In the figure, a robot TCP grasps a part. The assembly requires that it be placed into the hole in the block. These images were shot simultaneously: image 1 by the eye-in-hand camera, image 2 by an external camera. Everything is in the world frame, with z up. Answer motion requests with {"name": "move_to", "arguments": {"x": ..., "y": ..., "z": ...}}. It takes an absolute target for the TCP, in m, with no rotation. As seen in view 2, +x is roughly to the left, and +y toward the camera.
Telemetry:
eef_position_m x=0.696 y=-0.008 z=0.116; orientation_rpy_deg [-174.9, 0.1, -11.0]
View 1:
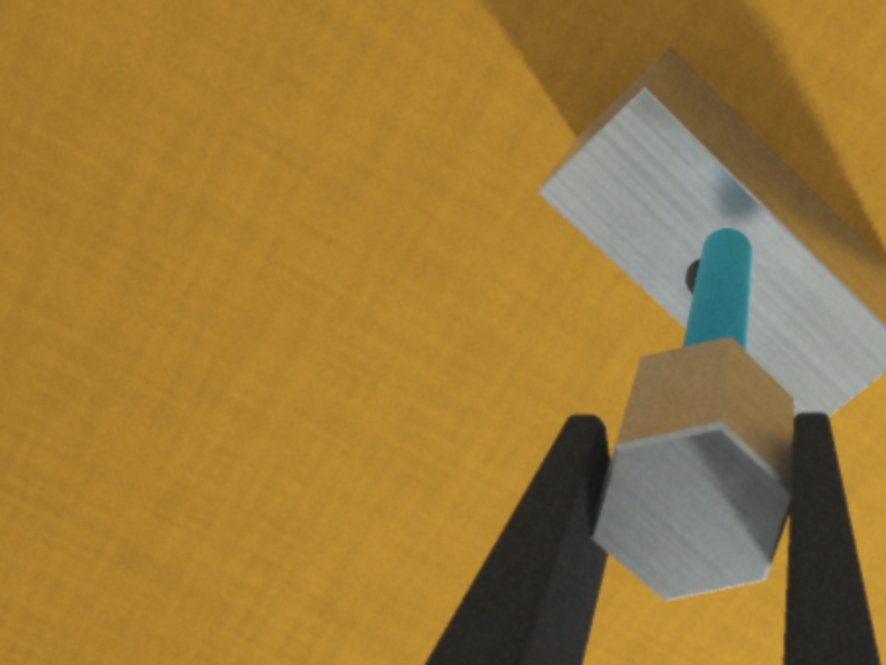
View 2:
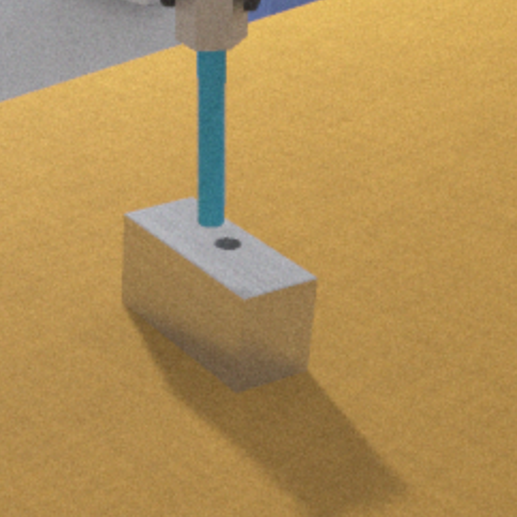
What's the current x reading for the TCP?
0.696 m
